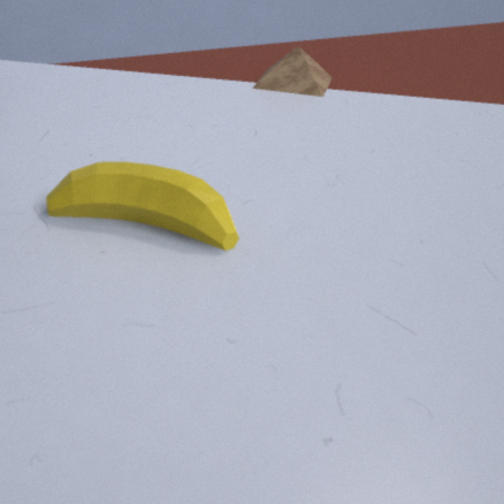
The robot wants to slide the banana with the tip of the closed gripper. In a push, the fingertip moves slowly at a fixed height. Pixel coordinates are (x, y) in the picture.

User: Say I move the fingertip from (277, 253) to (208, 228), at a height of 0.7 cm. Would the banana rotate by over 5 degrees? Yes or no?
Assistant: No
